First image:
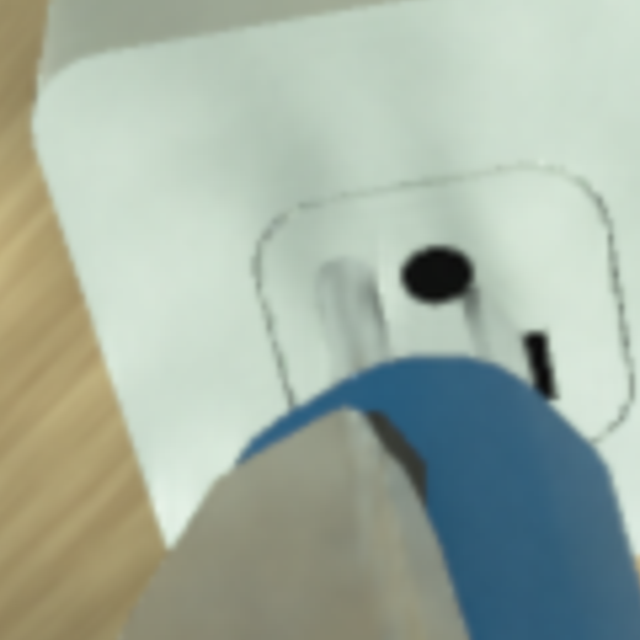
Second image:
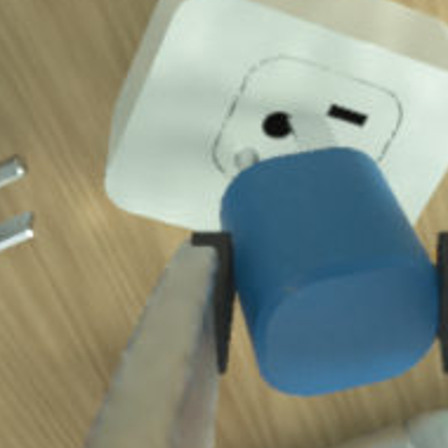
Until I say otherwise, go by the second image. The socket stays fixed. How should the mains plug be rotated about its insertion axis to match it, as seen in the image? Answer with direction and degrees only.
clockwise 25 degrees
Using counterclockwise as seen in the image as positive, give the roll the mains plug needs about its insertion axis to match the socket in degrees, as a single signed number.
-25
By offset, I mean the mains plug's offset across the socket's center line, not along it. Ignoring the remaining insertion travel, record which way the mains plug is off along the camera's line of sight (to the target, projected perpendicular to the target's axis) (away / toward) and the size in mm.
Away, 2 mm
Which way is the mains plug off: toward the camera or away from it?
Away from the camera, 2 mm.
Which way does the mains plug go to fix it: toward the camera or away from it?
Toward the camera, 2 mm.
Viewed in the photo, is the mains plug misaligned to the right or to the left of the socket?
Left
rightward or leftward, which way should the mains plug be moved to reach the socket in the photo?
rightward
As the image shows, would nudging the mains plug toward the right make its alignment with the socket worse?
No
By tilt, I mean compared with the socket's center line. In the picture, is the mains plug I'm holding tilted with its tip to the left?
Yes
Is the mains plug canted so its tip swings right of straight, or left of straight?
Left
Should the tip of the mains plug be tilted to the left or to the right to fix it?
The tip should be tilted to the right.
